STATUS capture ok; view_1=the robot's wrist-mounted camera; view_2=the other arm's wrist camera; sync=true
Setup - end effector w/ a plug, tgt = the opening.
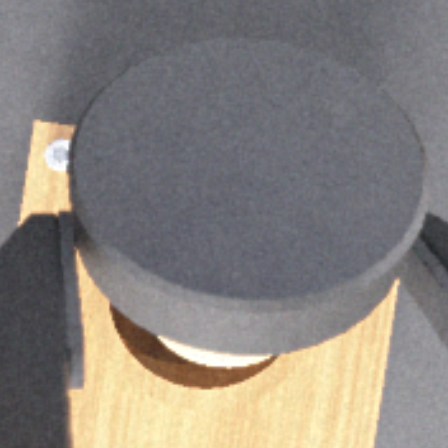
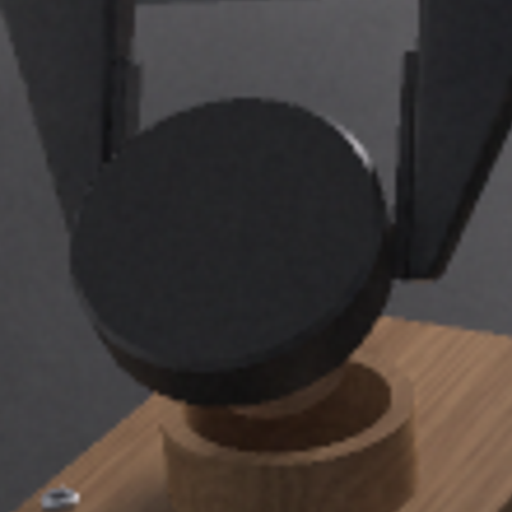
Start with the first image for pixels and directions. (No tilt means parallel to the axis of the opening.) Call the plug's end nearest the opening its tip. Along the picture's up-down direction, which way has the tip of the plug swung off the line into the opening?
Downward
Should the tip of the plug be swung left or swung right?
It should be swung left.
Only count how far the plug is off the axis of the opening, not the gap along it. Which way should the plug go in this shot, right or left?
It should go left.
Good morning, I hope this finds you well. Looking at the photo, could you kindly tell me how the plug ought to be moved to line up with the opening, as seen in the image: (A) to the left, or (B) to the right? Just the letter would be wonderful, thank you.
A
